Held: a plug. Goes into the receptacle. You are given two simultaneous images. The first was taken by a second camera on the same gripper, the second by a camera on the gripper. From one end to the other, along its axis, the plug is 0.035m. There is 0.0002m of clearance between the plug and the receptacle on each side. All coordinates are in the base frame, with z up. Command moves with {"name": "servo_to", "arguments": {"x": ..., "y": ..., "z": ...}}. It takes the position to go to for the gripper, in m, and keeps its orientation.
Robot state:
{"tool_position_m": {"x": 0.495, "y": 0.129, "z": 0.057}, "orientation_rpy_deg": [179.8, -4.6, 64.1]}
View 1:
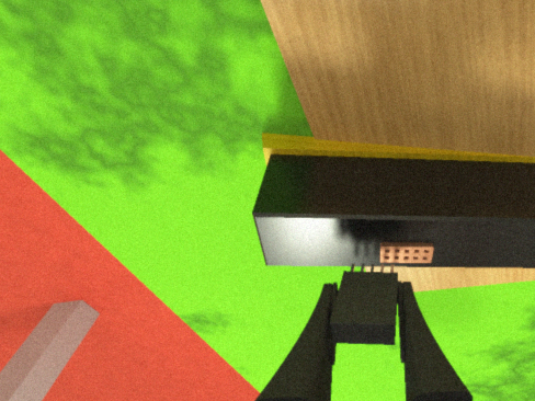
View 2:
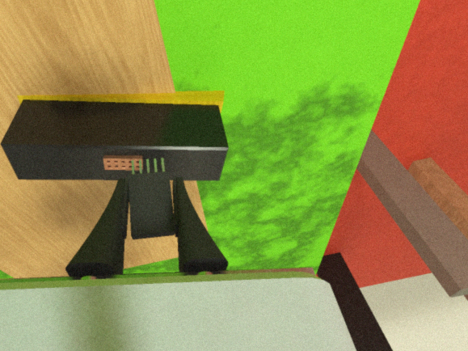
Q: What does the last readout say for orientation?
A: [179.8, -4.6, 64.1]

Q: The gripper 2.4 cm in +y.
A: {"name": "servo_to", "arguments": {"x": 0.495, "y": 0.153, "z": 0.057}}
